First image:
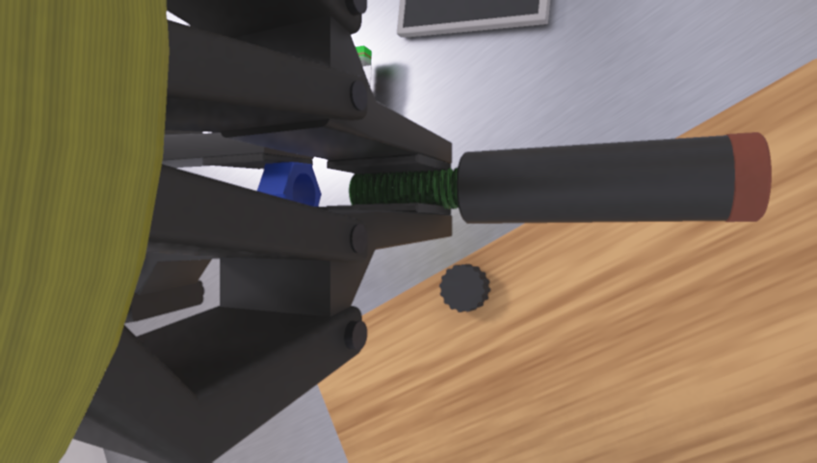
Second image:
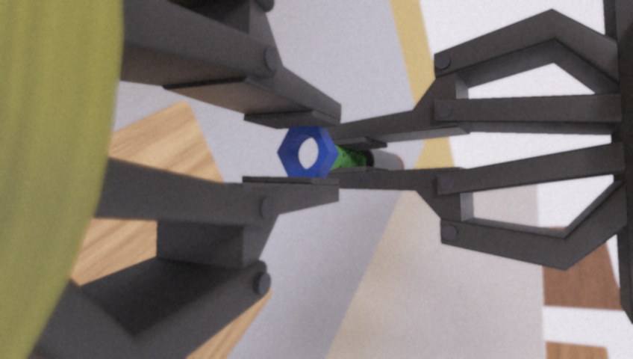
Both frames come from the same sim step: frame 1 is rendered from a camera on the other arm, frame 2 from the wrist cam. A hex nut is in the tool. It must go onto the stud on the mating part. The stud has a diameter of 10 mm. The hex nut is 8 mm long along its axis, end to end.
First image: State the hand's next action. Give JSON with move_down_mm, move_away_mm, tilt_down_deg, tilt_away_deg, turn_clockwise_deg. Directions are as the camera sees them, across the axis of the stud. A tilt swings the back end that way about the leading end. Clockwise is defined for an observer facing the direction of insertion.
{"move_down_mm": 0.0, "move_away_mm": 0.4, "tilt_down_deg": 0, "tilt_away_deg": 0, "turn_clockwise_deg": 0}
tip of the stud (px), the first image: [356, 192]
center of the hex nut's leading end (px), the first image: [304, 194]
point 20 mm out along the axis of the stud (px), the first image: [289, 194]
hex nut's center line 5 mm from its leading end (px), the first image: [288, 194]
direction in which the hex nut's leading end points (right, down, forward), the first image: [0.93, 0.00, -0.37]
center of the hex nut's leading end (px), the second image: [313, 154]
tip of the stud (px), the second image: [330, 157]
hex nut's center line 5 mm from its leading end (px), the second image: [306, 152]
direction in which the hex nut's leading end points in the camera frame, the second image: [0.43, 0.03, 0.90]
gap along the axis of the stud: 15 mm
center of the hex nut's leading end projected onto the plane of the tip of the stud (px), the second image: [331, 157]
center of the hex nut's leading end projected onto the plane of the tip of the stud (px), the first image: [356, 192]
